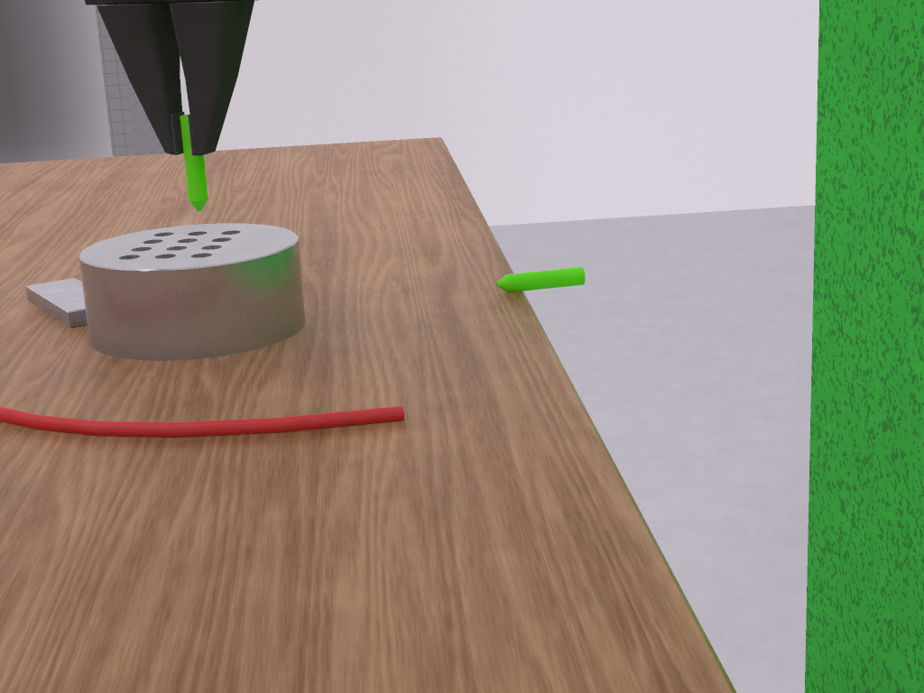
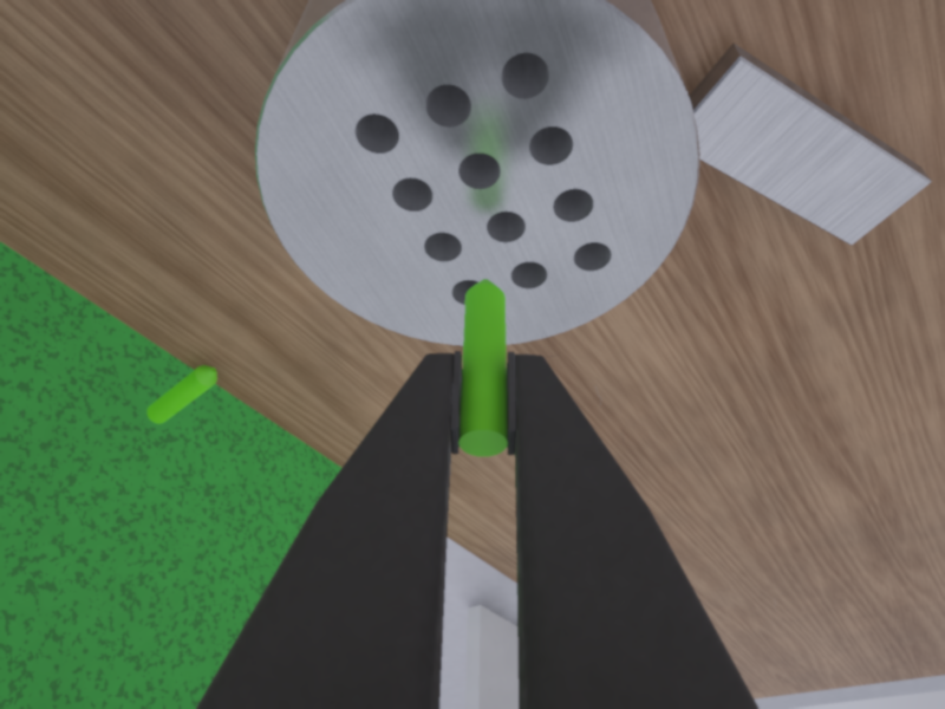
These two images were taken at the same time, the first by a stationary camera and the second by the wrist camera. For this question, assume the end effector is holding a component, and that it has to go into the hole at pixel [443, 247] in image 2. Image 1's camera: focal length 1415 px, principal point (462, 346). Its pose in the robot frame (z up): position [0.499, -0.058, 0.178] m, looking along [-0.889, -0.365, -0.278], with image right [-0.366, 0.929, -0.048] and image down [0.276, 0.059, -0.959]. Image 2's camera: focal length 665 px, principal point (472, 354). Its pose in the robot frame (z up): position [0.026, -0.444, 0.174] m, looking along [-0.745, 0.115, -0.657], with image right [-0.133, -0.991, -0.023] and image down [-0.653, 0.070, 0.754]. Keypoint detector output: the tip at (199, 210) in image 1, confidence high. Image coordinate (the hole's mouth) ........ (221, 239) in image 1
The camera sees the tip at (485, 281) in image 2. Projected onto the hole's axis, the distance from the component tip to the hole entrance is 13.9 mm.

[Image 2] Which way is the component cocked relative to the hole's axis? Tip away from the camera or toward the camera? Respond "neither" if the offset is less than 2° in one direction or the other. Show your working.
If it were straight, the component would be seen about 43° from end-on
It's seen about 43° from end-on
Its tail end leans 43 - 43 = 0°
=> neither
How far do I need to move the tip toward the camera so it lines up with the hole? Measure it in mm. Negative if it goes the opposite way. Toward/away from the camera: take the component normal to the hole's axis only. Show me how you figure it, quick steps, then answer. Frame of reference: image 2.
Image 2: tip at (485, 281), hole at (443, 247)
Image 1: tip at (199, 210), hole at (221, 239)
Let g be the gap along the axis, d the offset away from image 2's camera, and s the offset to the right in image 2
s ≈ 10.9 mm
In image 2 it looks 7.3 mm out along the axis: 0.64 g + 0.77 d - 0.04 s = 7.3
In image 1 it looks 14.8 mm out along the axis: 0.98 g + 0.14 d + 0.13 s = 14.8
Solving: g = 13.9 mm, d = -1.5 mm
=> -1.5
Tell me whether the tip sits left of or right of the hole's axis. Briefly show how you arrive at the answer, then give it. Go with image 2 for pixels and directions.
Tip at (485, 281), hole at (443, 247)
Gap along the axis ≈ 13.9 mm
Pushed straight in, it lands at (486, 244)
Its miss has a component of 42.9 px right
Scale that way ≈ 3.93 px/mm
Offset = 42.9 / 3.93 = 10.9 mm
=> right
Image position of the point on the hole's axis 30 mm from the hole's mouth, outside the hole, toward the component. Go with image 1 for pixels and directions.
(215, 178)
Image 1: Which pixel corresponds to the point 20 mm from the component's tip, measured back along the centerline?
(195, 169)
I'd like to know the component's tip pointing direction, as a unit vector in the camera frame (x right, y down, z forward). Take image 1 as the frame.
[0.05, 0.96, 0.28]
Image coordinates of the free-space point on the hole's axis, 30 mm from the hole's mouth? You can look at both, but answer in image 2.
(436, 333)
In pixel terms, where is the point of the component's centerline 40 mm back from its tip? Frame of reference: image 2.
(483, 418)
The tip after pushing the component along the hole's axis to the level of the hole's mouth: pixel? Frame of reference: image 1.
(202, 239)
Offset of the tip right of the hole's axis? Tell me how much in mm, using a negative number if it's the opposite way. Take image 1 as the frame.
-9.1
